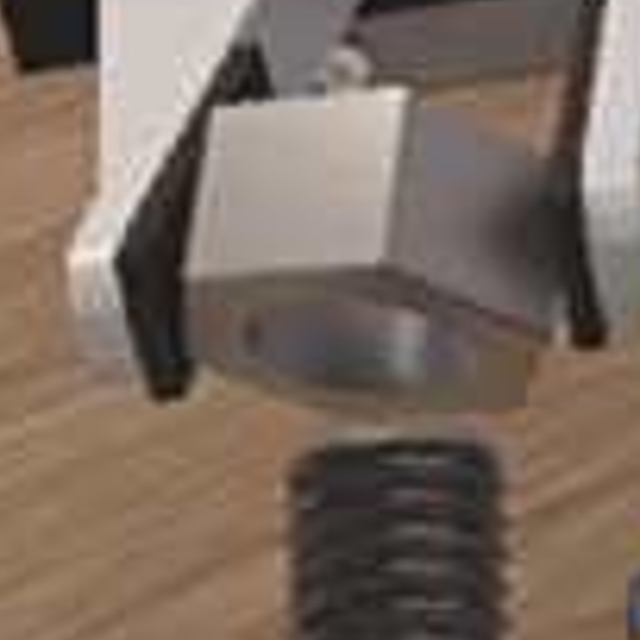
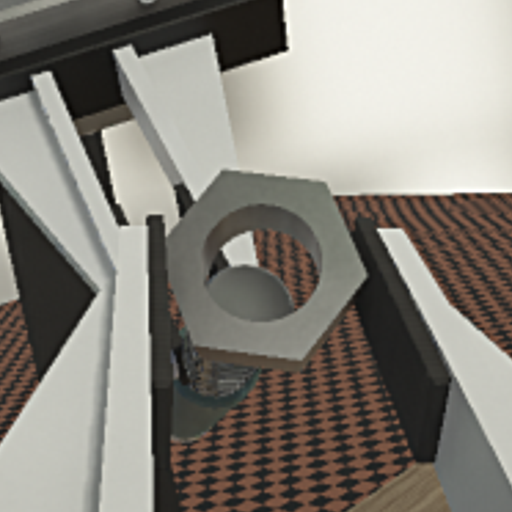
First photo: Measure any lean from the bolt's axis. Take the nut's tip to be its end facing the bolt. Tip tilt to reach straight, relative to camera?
2° toward the camera.
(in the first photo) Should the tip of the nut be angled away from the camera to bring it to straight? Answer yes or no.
no
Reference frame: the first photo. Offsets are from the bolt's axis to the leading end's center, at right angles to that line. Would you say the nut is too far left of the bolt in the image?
Yes
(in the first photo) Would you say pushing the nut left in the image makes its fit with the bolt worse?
Yes
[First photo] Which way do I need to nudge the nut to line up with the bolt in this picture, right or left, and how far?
Right, 1.8 mm
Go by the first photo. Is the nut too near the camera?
Yes
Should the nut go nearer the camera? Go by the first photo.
No
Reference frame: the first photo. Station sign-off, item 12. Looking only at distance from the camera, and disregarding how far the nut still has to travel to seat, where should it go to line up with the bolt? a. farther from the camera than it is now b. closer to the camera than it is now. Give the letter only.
a
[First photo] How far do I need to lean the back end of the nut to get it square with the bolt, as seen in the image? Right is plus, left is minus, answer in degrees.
-8°
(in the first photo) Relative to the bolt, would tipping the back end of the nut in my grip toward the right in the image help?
No
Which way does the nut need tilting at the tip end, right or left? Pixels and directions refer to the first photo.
Right
